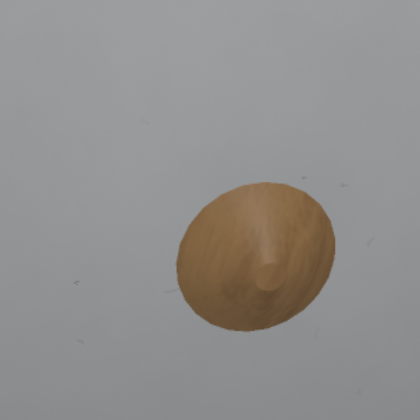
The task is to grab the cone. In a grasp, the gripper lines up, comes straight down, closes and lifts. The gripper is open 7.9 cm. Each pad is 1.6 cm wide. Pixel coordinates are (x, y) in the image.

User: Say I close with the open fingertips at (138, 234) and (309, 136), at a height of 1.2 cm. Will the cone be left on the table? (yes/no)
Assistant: yes
